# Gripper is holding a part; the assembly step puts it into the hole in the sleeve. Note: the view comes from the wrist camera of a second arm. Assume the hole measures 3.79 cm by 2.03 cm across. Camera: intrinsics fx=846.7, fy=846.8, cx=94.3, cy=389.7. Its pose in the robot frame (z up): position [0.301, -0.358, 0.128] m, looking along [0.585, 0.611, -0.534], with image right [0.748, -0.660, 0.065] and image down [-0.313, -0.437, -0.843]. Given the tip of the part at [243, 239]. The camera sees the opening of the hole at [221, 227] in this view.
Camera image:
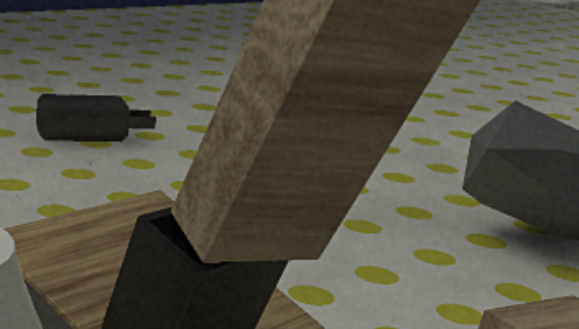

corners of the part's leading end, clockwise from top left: [174, 217], [280, 218], [310, 259], [203, 262]
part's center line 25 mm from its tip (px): [285, 160]
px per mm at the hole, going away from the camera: 1.9
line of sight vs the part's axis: 59°
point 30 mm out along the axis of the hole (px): [263, 127]
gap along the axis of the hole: 1 mm
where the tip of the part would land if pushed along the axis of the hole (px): [241, 243]
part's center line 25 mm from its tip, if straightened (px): [280, 156]
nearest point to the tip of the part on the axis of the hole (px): [223, 223]
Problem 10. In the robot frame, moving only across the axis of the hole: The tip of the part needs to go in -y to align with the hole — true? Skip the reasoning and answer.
no
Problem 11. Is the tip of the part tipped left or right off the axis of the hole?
left
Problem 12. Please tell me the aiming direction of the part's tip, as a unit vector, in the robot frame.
[-0.01, 0.33, -0.94]
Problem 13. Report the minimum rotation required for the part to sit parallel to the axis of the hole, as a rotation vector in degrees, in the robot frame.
[-4, -1, 0]
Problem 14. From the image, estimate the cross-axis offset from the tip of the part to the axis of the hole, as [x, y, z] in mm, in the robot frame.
[-0.3, 7.3, 2.1]
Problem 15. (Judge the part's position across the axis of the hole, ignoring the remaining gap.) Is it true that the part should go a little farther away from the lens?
Yes
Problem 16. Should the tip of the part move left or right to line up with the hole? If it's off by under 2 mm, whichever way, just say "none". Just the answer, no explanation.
left
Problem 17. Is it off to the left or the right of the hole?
right
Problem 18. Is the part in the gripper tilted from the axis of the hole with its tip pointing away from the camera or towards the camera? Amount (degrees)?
1° away
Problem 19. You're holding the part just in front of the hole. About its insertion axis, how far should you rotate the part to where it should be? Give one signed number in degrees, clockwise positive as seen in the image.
-17°
